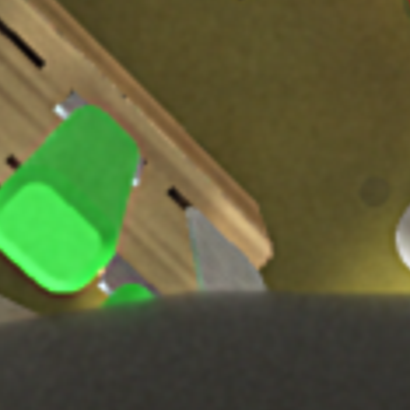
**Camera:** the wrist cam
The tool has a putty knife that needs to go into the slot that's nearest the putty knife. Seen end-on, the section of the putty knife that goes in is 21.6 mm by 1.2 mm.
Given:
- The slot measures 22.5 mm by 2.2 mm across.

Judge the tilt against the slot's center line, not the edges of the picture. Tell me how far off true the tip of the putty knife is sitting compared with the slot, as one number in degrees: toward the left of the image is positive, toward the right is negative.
1.6°
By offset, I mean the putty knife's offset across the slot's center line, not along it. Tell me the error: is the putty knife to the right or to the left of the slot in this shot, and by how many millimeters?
To the right, 3.6 millimeters
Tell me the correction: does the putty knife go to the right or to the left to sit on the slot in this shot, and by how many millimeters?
To the left, 3.6 millimeters
